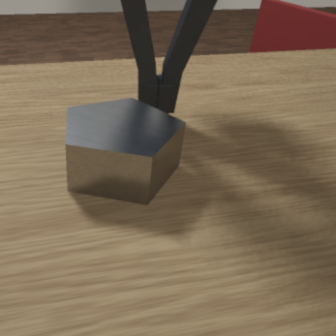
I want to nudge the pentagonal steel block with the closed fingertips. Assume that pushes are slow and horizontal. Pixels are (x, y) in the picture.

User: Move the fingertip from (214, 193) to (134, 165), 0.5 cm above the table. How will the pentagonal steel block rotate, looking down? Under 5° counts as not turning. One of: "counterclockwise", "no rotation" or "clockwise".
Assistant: no rotation

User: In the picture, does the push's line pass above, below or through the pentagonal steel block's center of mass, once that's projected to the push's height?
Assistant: Through it

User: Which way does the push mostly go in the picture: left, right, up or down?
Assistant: left
